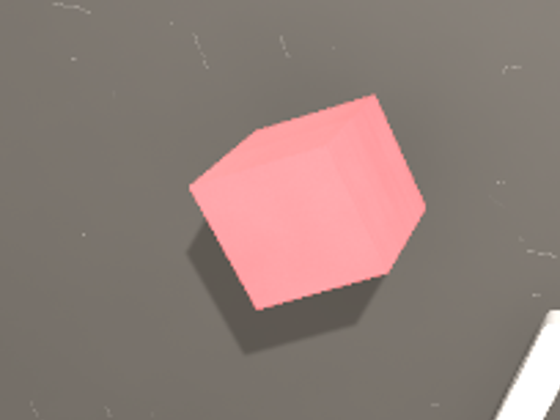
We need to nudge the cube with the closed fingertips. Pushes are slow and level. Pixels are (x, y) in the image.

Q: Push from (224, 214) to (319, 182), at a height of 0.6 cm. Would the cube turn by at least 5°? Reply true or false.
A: false
